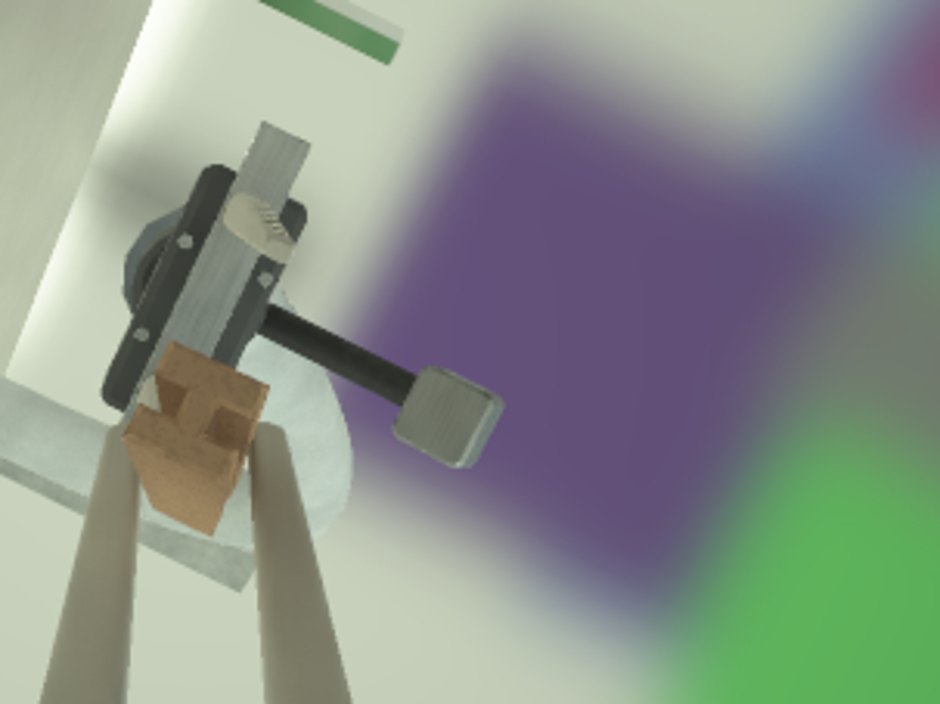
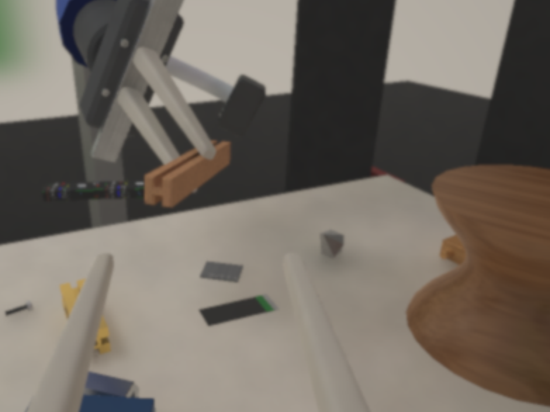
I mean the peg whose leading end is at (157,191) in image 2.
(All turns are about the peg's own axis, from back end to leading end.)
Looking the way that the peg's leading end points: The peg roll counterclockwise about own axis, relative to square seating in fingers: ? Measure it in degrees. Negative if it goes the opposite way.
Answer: -26

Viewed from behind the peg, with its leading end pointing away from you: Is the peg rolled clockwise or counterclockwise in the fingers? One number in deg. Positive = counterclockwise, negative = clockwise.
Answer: -26

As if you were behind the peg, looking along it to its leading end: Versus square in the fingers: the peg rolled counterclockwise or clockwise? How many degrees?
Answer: Clockwise, 26 degrees
